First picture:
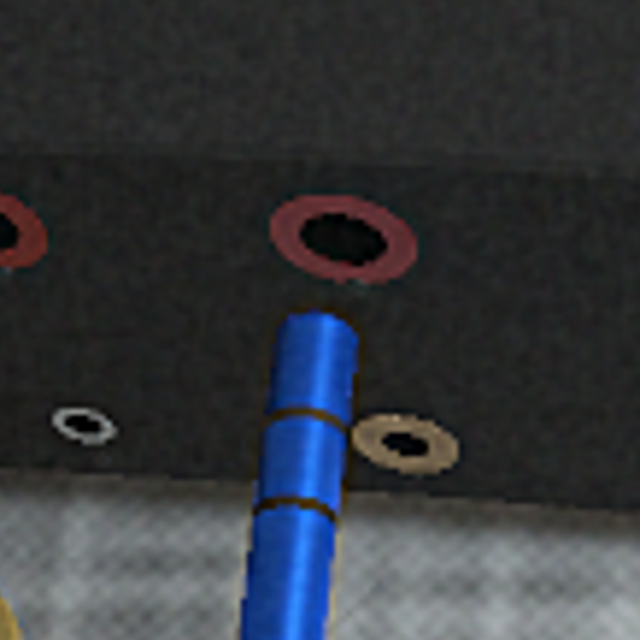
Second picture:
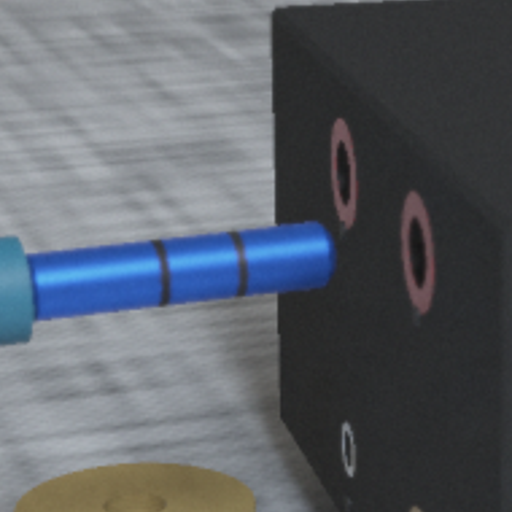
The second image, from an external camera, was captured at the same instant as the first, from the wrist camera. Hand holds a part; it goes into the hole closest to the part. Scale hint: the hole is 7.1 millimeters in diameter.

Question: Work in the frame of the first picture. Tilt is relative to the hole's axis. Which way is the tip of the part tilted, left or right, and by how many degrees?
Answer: Left, 6 degrees
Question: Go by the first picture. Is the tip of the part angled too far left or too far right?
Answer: Too far left
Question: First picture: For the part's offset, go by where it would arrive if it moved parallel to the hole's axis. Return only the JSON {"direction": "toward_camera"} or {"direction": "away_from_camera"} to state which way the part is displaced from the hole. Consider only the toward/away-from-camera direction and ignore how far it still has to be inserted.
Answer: {"direction": "toward_camera"}
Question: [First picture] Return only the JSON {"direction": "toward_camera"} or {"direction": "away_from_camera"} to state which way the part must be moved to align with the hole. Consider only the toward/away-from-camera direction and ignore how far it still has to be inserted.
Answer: {"direction": "away_from_camera"}
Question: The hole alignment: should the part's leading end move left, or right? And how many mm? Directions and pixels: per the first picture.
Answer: 0.2 mm right
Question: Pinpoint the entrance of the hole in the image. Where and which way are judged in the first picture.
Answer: (343, 239)
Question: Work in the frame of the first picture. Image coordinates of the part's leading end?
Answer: (317, 328)
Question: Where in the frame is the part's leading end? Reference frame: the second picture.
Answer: (328, 253)
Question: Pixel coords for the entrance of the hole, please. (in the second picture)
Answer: (417, 252)
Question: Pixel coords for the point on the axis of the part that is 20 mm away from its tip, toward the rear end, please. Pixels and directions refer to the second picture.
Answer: (126, 276)
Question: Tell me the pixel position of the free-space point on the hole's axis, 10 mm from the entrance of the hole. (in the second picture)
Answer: (317, 261)
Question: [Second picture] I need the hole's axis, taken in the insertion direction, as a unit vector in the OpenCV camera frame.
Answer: [0.97, -0.08, 0.25]
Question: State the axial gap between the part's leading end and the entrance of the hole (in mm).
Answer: 8.9
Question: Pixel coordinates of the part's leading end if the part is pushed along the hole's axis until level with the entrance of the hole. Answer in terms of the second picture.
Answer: (417, 246)
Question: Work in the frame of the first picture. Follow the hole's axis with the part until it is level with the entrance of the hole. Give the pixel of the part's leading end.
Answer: (342, 234)
